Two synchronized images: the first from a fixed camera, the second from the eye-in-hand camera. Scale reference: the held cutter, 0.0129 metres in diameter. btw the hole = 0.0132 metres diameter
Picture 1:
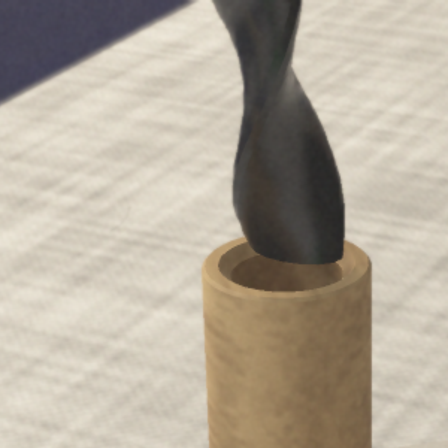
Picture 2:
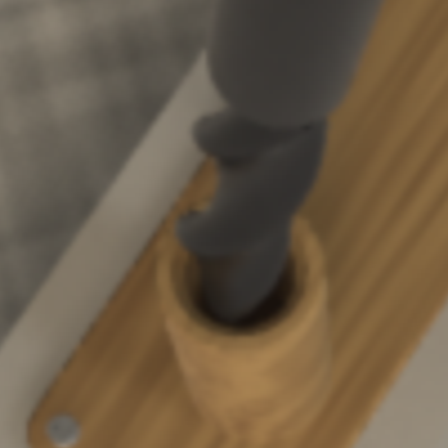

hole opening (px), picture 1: x=286, y=263
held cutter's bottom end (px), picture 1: x=296, y=250
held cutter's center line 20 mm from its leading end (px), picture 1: x=270, y=94
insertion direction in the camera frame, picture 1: [0.03, 0.89, 0.45]
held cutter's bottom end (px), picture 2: x=223, y=268
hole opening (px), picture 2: x=239, y=270
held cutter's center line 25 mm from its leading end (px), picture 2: x=240, y=204
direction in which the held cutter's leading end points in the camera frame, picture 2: [-0.14, 0.15, 0.98]
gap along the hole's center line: 1.0 mm
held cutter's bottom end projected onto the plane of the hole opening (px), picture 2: x=224, y=271
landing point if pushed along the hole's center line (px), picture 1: x=296, y=258

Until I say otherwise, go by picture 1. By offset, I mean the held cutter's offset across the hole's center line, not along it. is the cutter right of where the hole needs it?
yes

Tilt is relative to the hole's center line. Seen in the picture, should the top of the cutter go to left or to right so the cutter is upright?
right

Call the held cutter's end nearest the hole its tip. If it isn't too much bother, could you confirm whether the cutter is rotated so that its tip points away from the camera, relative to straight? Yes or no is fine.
Yes

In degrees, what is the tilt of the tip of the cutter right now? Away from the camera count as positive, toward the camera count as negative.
+4°

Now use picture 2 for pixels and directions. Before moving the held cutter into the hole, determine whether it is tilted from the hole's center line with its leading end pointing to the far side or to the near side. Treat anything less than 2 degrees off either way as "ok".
far side

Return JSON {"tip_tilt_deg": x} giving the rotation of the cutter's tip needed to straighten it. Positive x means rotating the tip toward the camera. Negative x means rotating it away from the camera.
{"tip_tilt_deg": 4}
